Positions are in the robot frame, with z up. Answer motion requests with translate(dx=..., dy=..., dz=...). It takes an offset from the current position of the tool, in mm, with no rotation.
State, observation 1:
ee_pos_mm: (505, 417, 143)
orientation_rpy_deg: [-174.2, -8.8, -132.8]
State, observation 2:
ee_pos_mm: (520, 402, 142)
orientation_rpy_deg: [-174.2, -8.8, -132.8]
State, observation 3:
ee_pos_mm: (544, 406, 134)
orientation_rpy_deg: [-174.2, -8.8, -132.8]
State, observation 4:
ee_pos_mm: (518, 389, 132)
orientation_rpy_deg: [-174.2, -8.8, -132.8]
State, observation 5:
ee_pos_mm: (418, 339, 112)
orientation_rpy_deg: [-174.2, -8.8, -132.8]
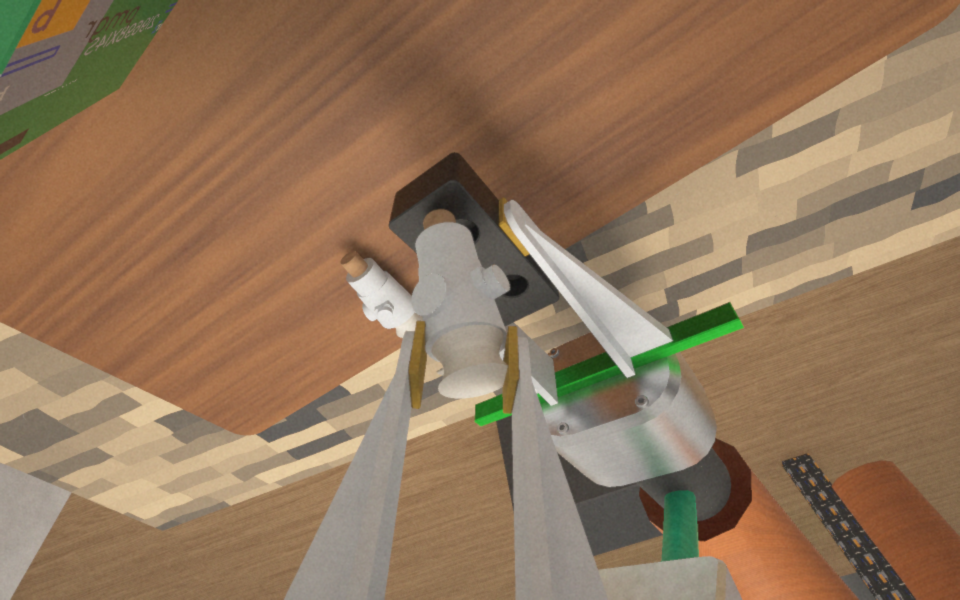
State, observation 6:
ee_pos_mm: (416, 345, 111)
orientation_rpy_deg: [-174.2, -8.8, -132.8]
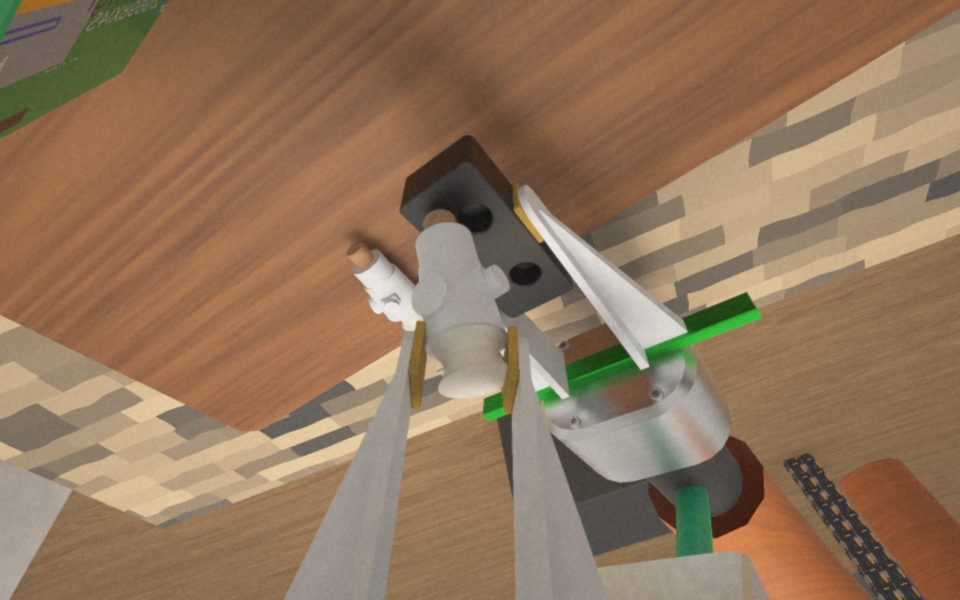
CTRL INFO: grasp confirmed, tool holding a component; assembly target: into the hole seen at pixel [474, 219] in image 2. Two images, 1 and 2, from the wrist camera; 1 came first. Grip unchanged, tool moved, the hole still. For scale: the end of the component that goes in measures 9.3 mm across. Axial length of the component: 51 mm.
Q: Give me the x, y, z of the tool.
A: (416, 345, 111)
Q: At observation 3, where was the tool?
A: (544, 406, 134)
